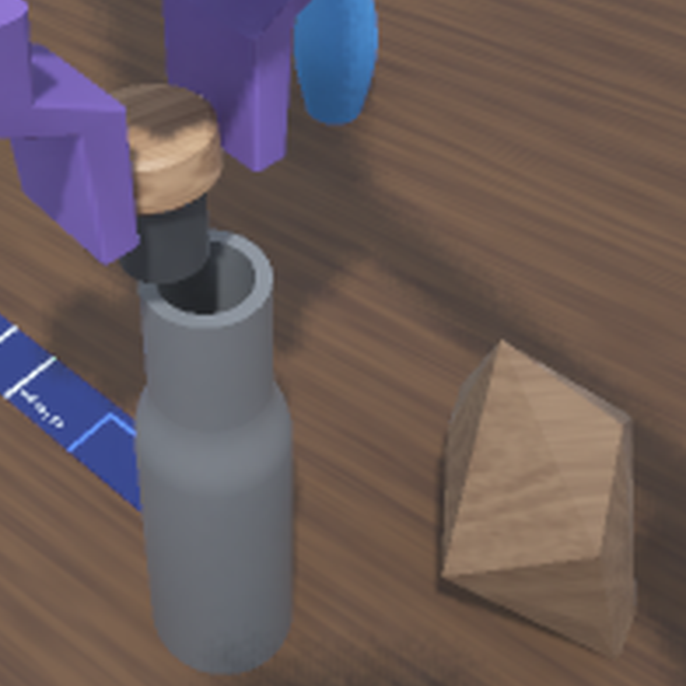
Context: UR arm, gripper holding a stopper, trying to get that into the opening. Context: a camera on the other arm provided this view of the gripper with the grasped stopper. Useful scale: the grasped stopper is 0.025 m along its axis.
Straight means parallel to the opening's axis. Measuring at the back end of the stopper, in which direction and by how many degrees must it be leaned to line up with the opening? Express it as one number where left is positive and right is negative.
-4°
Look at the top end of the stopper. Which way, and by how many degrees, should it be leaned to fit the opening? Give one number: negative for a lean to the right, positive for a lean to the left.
-4°
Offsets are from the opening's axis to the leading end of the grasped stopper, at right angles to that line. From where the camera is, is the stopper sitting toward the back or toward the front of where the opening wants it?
front
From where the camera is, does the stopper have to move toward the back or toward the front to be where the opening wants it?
back
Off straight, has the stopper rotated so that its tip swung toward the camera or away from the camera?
Toward the camera
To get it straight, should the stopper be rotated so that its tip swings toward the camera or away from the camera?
Away from the camera
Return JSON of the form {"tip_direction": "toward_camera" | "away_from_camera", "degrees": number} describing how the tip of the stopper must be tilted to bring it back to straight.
{"tip_direction": "away_from_camera", "degrees": 5}
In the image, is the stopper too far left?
Yes
